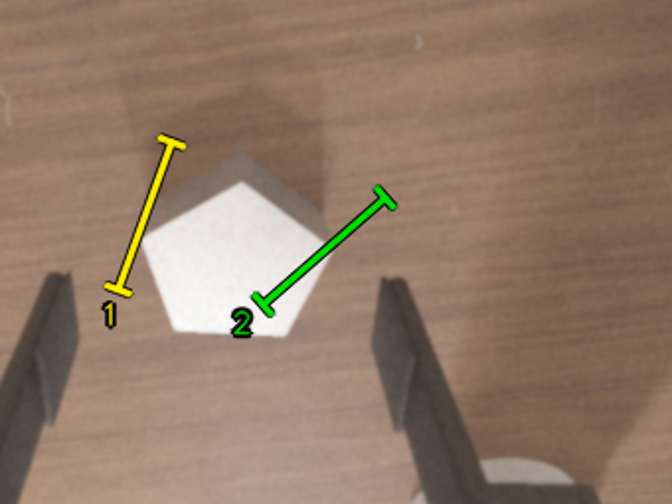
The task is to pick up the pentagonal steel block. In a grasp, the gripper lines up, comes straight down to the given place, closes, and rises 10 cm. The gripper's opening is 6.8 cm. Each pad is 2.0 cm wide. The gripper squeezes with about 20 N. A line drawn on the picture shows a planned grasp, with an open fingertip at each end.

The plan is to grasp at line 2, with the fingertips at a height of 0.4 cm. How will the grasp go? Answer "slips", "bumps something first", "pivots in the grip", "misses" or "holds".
bumps something first
